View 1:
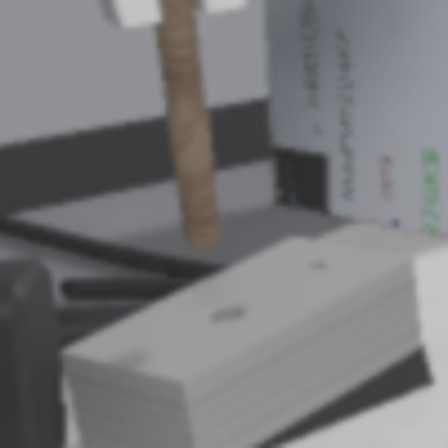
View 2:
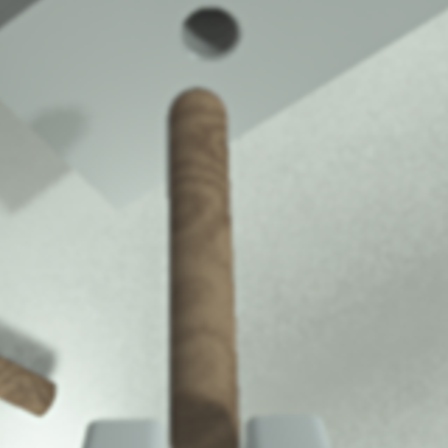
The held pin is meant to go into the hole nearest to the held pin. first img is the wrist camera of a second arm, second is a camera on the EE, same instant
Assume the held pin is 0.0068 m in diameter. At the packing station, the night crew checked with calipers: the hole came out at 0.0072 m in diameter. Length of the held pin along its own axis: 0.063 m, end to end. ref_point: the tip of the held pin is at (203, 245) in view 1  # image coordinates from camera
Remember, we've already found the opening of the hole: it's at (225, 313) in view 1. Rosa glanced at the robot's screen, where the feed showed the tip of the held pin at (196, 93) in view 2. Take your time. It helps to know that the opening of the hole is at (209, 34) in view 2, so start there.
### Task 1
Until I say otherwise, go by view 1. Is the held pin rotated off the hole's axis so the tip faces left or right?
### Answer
left

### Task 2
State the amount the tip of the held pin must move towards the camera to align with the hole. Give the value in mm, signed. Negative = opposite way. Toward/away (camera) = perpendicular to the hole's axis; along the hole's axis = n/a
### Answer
-0.1

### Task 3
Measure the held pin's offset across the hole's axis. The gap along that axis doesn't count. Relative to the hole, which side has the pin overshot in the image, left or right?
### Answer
Left

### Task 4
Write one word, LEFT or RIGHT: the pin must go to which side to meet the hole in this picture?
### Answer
RIGHT

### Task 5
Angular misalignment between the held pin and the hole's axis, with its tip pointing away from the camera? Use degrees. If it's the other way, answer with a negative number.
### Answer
+20

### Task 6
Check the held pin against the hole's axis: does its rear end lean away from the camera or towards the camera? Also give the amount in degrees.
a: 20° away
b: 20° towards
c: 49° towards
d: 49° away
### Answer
b

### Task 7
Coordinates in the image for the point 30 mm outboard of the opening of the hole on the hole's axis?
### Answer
(199, 154)

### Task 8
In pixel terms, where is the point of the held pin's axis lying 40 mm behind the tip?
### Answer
(179, 53)

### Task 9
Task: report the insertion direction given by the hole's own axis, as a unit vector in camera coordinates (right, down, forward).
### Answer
[0.09, 0.85, 0.52]

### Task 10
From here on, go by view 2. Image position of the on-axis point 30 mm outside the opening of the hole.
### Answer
(220, 184)

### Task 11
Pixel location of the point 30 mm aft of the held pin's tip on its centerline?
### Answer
(202, 338)

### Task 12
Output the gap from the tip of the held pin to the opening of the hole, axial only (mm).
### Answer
13.4 mm

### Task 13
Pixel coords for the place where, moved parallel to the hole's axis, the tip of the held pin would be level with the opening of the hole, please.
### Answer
(193, 33)

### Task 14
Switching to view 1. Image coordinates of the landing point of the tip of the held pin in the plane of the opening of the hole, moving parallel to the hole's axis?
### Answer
(215, 315)

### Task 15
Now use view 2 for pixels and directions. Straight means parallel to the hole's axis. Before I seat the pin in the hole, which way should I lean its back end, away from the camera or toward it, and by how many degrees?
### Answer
Toward the camera, by 20 degrees.

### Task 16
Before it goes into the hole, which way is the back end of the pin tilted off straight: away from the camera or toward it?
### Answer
The back end is tilted 20° away from the camera.
